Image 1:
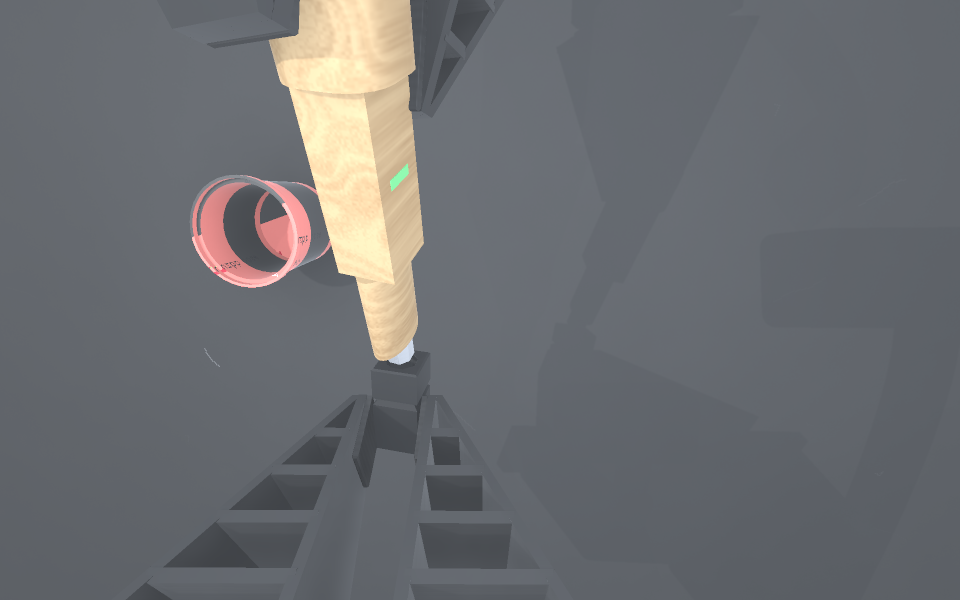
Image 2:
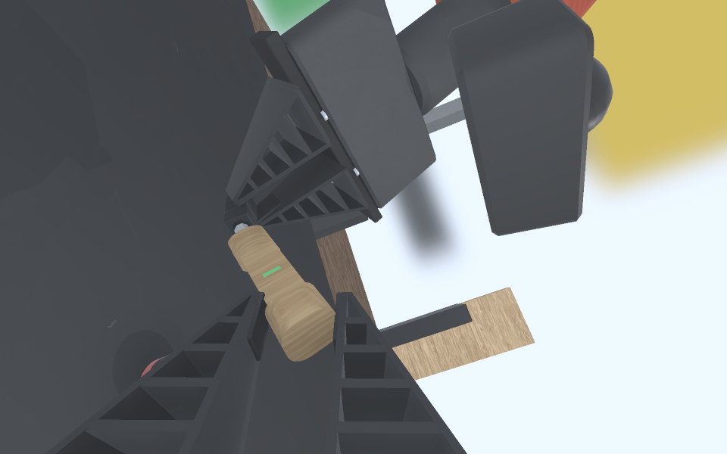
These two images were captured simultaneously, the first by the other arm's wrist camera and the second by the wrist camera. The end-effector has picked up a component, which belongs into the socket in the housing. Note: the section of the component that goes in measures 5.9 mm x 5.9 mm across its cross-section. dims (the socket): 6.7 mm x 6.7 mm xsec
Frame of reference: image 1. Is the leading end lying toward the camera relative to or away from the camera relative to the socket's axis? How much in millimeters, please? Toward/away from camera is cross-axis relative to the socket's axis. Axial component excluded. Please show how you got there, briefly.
Image 1: leading end at (400, 354), socket at (401, 360)
Image 2: leading end at (241, 229), socket at (241, 226)
Let g be the gap along the axis, d the offset away from image 1's camera, and s the offset to the right in image 1
s ≈ -0.3 mm
In image 1 it looks 1.3 mm out along the axis: 0.85 g + 0.53 d = 1.3
In image 2 it looks 0.1 mm across the axis (right is positive): -0.65 d - 0.76 s = 0.1
Solving: g = 1.4 mm, d = 0.2 mm
Answer: away, 0.2 mm
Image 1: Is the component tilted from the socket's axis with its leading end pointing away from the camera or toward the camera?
away
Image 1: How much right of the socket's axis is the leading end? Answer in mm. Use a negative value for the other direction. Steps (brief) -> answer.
Leading end at (400, 354), socket at (401, 360)
Gap along the axis ≈ 1.5 mm
Pushed straight in, it lands at (400, 359)
Its miss has a component of 1.4 px left
Scale that way ≈ 4.45 px/mm
Offset = 1.4 / 4.45 = 0.3 mm
Answer: -0.3
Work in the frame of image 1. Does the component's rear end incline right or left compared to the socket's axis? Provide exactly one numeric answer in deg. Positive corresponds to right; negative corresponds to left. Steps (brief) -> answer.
Leading end at (400, 354)
50 mm back along its center line: (361, 134)
If it were straight, that would be at (394, 115)
The difference has a component of 29.9 px left
At about 6.25 px/mm, that's 29.9 / 6.25 = 4.8 mm
Its rear end leans asin(4.8 / 50) = 6° that way, so its leading end points right
Answer: -6
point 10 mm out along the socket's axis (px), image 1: (400, 321)
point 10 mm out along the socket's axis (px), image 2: (241, 240)
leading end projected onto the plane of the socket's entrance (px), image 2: (241, 227)
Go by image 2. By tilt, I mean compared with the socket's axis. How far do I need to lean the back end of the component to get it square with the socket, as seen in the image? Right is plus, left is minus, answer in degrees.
-16°
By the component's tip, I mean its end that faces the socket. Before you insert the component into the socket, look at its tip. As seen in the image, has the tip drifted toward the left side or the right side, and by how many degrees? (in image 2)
The left side, 16 degrees
